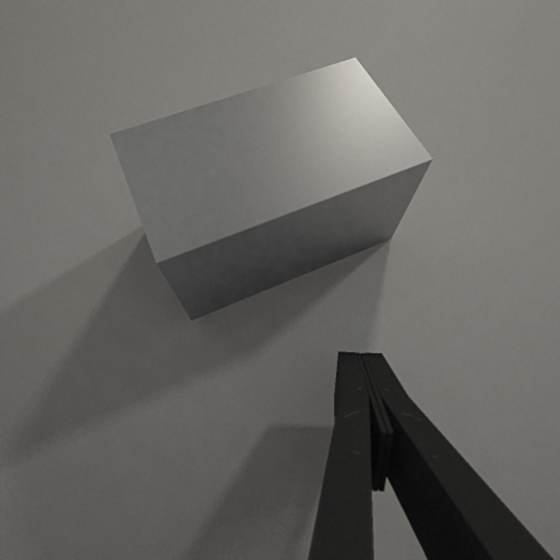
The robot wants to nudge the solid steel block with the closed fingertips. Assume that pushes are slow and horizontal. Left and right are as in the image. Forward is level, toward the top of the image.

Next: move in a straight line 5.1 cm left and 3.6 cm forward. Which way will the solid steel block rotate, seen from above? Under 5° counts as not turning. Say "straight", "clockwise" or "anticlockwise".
clockwise

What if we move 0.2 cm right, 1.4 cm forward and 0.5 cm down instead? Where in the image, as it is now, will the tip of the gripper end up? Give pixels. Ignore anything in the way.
[358, 337]
